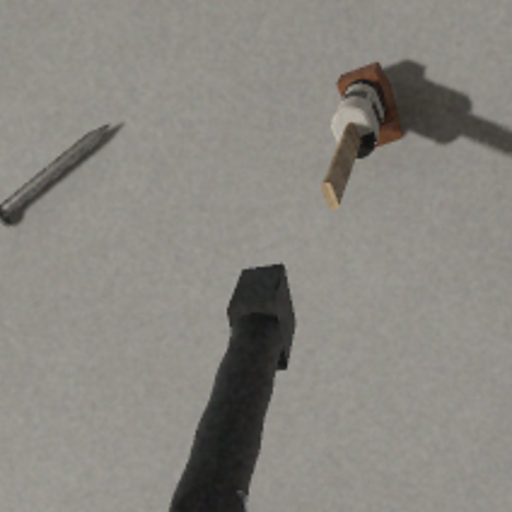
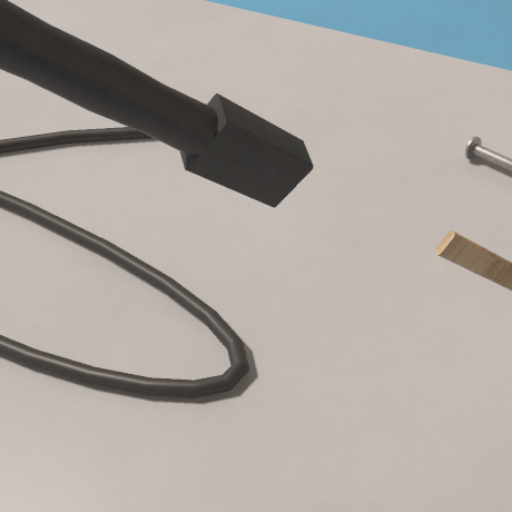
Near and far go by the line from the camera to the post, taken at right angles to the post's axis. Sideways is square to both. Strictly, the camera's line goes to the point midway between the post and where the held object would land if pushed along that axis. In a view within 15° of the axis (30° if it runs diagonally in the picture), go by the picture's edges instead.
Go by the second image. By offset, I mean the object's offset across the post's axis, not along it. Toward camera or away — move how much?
9 mm toward the camera.
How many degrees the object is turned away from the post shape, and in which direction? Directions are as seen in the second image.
11° clockwise
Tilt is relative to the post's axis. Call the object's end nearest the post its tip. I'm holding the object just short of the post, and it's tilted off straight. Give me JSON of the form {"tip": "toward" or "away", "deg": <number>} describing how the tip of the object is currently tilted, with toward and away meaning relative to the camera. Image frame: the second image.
{"tip": "away", "deg": 5}
